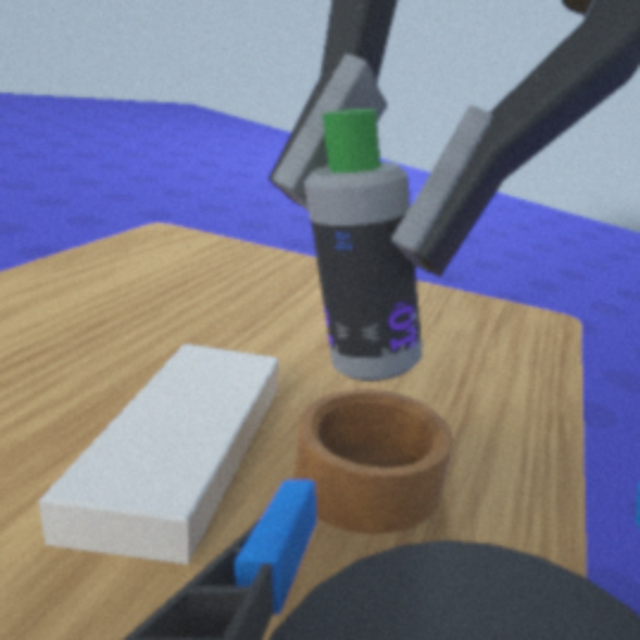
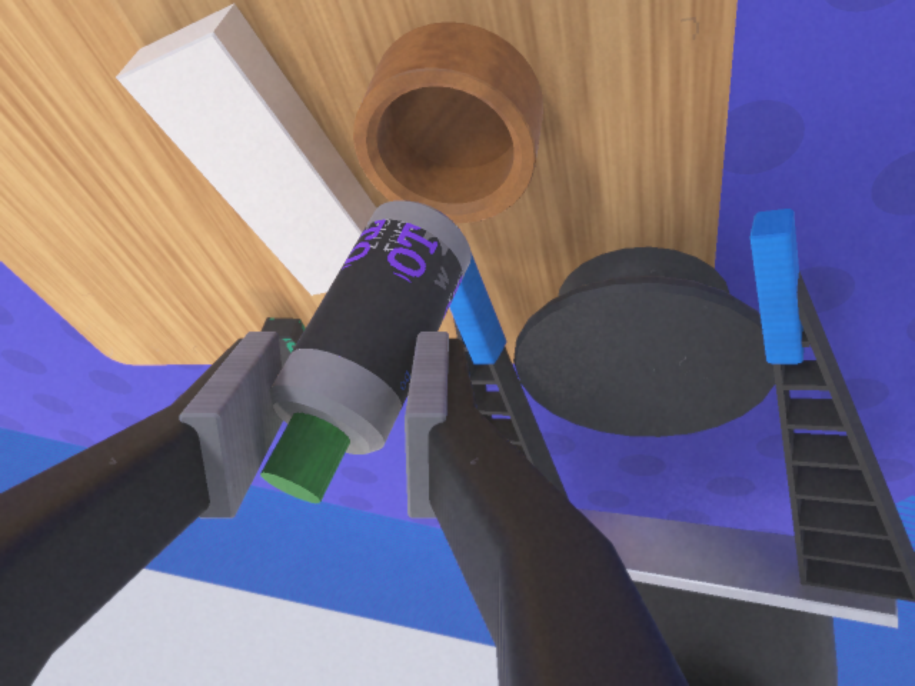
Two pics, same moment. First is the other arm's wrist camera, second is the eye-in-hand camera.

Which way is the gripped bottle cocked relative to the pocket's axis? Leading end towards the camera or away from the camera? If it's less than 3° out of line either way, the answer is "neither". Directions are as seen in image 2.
towards

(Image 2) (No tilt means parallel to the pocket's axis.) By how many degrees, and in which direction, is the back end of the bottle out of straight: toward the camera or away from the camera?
9°, away from the camera

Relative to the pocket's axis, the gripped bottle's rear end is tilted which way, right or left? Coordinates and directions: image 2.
left

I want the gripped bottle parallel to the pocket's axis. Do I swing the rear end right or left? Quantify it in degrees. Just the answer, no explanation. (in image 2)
right, 10°

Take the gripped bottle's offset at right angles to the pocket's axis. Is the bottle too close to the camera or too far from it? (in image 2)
Too far

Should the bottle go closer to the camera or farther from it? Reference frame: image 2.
Closer

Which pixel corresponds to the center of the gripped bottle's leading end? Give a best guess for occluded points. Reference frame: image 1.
[378, 363]

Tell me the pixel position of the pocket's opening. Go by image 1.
[377, 427]

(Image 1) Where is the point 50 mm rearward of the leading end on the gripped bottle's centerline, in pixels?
[355, 165]

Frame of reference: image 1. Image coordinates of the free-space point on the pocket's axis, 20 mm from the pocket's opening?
[386, 364]

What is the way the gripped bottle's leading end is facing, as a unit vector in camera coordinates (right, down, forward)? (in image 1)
[0.07, 0.90, 0.43]

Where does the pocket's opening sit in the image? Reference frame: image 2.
[443, 155]

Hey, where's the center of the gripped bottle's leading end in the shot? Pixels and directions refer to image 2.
[424, 233]

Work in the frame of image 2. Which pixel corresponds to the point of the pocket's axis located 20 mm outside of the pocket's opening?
[426, 213]

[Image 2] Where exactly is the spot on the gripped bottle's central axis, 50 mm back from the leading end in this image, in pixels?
[319, 432]

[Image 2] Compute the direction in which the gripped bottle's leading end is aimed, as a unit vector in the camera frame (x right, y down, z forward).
[0.36, -0.81, 0.47]

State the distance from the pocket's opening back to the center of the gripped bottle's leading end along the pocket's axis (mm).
21.8 mm

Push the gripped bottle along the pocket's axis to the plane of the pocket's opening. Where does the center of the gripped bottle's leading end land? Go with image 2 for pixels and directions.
[442, 170]

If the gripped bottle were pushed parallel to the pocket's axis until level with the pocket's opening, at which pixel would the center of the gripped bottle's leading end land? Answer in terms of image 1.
[368, 433]
